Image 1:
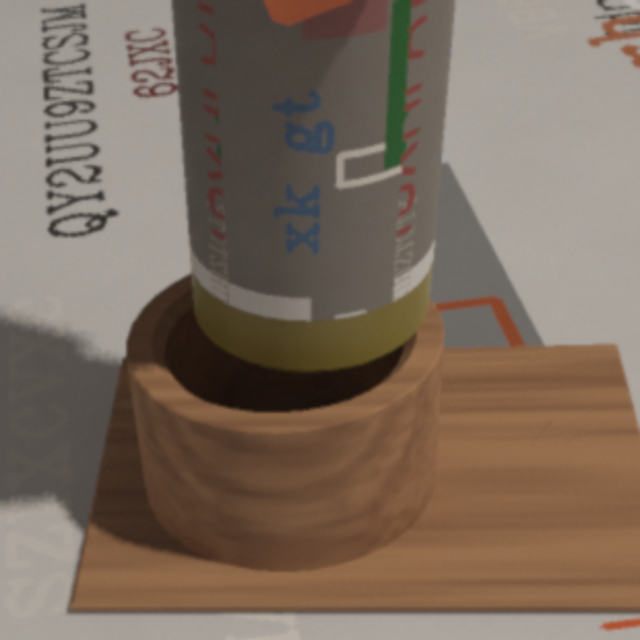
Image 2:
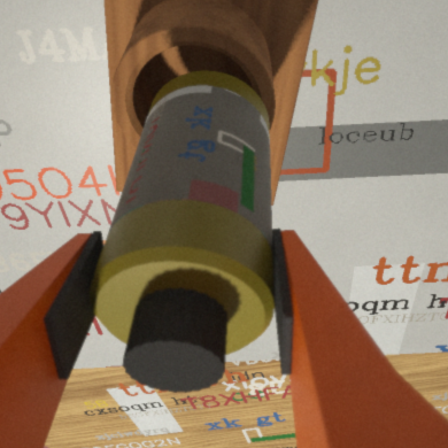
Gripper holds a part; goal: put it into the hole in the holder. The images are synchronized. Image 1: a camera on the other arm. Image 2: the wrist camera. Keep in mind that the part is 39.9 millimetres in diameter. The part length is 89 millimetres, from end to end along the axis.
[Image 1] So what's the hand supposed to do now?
Move the part 4.8 mm left and 5.4 mm towards the camera. Then slide it straight in.
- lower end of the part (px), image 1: (310, 308)
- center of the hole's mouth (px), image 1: (282, 332)
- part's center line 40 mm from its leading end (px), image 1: (311, 80)
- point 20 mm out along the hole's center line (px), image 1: (278, 225)
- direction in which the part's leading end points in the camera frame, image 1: [0.06, 0.68, 0.73]
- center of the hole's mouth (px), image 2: (194, 108)
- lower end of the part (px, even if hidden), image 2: (210, 123)
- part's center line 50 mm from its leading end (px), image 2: (194, 228)
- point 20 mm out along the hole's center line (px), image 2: (189, 141)
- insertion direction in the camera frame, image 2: [-0.02, -0.65, 0.76]
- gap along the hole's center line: 0.9 mm
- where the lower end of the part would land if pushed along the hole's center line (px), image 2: (210, 122)
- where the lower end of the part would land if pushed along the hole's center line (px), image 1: (310, 313)
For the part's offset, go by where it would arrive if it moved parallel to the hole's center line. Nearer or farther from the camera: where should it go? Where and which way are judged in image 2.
nearer
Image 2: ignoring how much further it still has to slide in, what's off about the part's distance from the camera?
it's too far
